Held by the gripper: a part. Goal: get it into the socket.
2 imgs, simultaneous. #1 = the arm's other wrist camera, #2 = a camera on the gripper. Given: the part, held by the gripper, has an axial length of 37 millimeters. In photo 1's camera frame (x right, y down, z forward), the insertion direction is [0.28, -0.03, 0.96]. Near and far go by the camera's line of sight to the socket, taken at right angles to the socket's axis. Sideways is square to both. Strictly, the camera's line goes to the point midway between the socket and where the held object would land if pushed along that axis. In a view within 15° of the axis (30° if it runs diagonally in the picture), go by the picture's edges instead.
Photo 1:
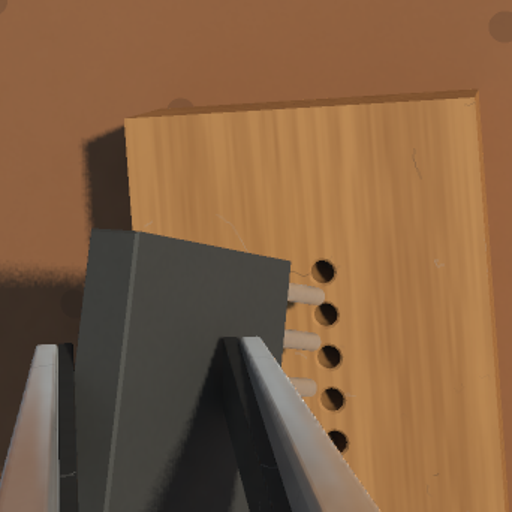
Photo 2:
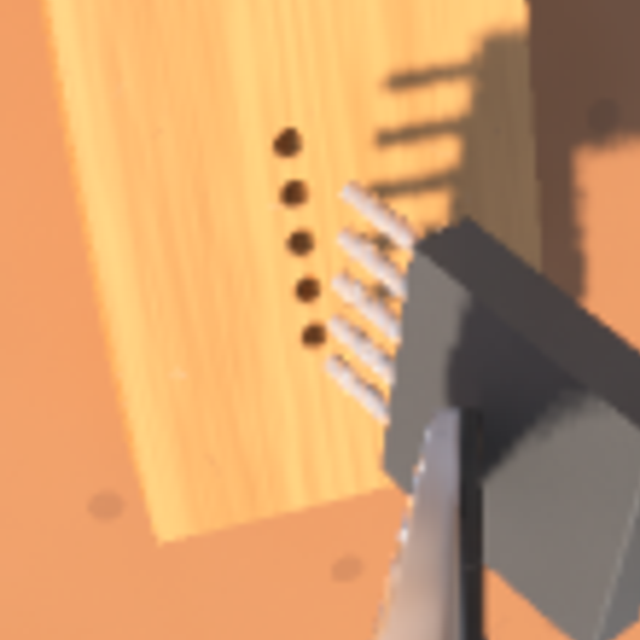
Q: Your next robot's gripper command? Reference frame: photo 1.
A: Tilt the part's tail end 29° to the right, pivoting on its tip. Roll it 4° anticlockwise, as seen from its tail end. Move the part 1.5 mm toward the viewer. Then slide it straight in.
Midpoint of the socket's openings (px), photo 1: (328, 357)
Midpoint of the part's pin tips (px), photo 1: (309, 387)
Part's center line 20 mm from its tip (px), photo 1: (202, 379)
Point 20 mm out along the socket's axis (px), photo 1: (304, 403)
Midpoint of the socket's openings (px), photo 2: (303, 243)
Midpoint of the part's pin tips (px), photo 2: (340, 279)
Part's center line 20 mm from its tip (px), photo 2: (499, 415)
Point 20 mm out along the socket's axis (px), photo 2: (363, 353)
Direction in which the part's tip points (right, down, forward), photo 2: [-0.70, -0.49, 0.53]
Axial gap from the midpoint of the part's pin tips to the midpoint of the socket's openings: 9.5 mm
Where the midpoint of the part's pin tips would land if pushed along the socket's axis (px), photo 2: (313, 230)
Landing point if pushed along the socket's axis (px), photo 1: (320, 367)
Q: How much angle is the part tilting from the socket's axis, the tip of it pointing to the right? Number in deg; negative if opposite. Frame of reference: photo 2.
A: -17
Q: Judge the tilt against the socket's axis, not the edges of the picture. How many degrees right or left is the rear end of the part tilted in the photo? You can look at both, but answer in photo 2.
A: 17° right.
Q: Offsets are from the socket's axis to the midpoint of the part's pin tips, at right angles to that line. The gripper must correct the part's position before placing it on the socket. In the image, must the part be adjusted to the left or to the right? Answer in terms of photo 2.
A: To the left
